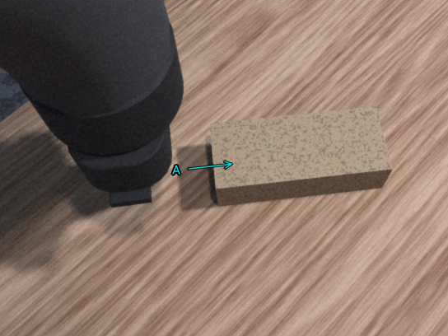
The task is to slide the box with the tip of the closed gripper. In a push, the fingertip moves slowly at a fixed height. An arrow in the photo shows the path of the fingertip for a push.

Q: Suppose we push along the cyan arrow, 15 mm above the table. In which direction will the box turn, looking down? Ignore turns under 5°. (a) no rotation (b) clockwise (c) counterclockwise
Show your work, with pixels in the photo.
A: The push goes from (188, 168) to (231, 164).
In the photo, it goes mostly right.
The center of mass is at (297, 156).
The push's line passes through the center of mass.
Pushing right, through the center of mass, slides it with almost no turn.
Answer: a
